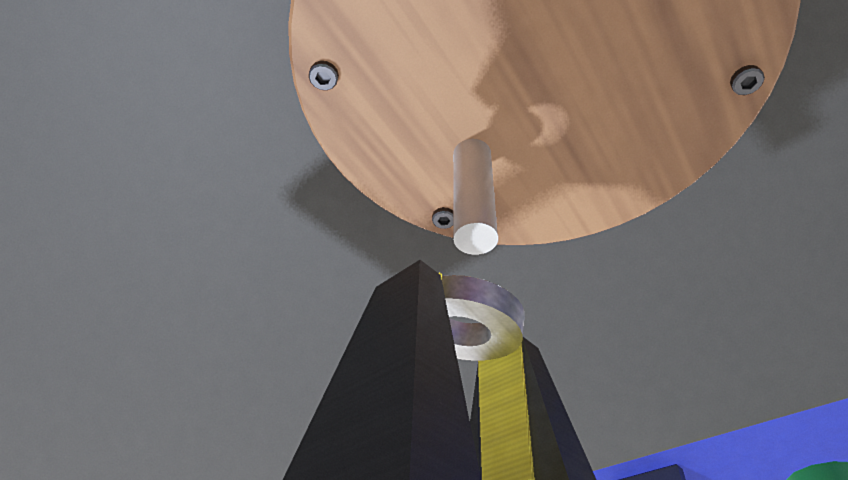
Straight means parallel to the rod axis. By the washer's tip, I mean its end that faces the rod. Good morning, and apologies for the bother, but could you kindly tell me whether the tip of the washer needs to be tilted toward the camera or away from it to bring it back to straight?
Away
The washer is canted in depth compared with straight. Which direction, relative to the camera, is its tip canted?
Toward the camera
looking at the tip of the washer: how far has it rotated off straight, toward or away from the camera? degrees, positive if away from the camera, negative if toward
-7°
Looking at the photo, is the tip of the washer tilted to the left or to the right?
To the right.
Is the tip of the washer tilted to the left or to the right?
The tip is tilted to the right.
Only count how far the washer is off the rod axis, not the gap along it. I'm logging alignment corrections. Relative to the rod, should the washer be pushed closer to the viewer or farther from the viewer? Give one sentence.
It should be pushed closer to the viewer.
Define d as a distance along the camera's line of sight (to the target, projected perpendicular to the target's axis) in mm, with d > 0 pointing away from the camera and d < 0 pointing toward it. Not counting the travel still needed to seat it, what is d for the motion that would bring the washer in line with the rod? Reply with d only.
-3.5
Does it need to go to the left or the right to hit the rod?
right
